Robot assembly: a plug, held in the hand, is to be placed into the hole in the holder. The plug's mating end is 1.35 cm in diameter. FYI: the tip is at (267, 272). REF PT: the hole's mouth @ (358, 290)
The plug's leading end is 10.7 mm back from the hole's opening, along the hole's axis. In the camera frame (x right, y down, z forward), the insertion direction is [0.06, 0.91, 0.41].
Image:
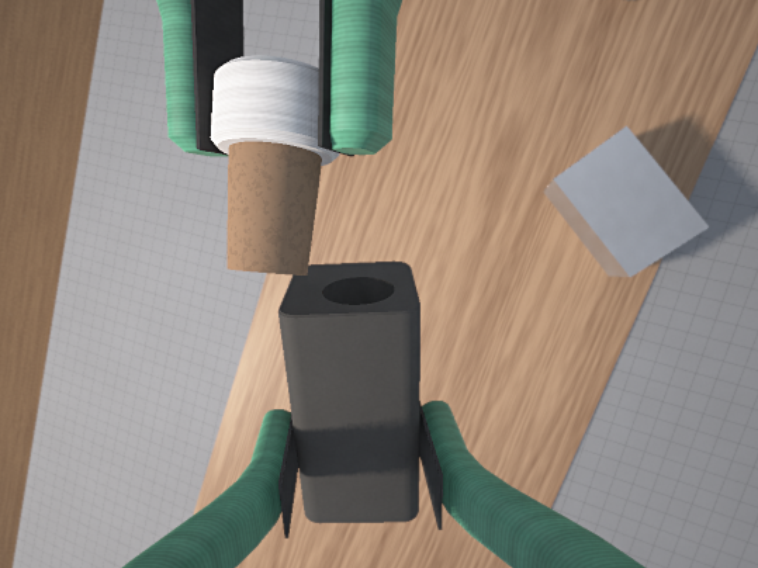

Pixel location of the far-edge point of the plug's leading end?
(269, 271)

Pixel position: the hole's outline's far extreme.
(354, 277)

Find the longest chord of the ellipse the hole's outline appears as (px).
72 px

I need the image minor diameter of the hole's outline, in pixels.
28 px

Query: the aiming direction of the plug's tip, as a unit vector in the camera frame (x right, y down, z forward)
[-0.08, 0.99, 0.08]

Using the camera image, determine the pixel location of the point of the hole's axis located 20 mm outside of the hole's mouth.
(352, 186)

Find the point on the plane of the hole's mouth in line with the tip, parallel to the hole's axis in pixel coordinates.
(276, 334)

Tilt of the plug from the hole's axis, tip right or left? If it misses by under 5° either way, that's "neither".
Left

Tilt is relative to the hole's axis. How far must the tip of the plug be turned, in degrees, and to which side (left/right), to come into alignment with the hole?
10 degrees, right

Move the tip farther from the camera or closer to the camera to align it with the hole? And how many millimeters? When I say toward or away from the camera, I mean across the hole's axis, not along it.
Farther, 15.8 mm

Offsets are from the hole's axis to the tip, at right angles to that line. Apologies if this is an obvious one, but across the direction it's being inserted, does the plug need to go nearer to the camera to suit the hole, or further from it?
further

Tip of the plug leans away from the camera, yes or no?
No

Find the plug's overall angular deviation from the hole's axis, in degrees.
21°
